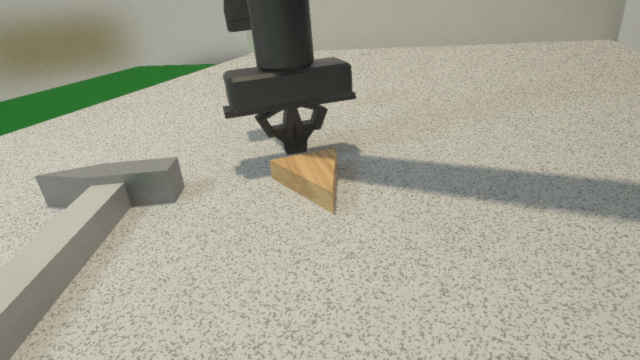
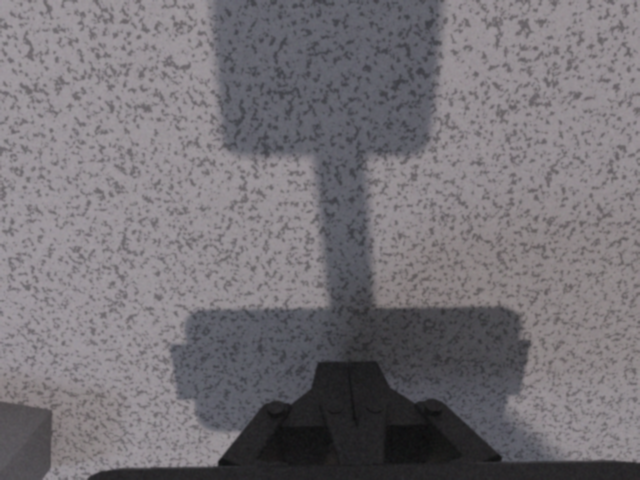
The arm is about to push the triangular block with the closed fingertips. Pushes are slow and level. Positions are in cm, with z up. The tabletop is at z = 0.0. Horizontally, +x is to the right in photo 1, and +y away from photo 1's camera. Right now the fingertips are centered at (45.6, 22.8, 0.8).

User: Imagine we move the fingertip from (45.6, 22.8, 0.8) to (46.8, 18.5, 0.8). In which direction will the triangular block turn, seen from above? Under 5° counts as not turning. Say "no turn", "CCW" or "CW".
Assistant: no turn
